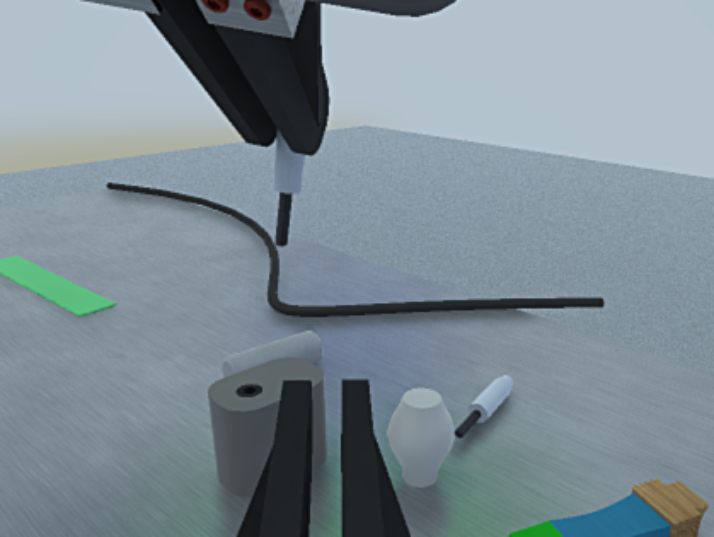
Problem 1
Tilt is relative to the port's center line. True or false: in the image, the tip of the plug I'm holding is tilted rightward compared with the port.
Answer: False

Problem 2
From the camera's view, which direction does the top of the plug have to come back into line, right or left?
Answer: Left

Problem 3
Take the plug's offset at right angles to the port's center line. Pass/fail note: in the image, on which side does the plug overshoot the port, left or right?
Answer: Right

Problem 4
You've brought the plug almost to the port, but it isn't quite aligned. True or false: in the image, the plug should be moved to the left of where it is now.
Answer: True
